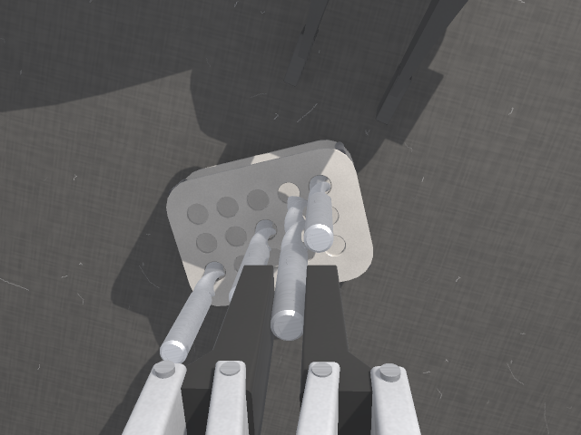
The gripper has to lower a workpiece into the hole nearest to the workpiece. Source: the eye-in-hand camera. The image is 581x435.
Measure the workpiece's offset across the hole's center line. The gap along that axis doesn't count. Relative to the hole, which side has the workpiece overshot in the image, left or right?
Right

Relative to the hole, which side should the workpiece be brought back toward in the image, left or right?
Left

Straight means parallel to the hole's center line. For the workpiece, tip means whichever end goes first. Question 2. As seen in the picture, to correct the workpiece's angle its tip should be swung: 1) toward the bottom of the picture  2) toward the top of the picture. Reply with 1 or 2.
1

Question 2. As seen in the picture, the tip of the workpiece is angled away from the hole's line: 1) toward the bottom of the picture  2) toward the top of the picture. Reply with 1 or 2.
2

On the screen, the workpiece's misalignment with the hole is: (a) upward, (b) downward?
(b) downward
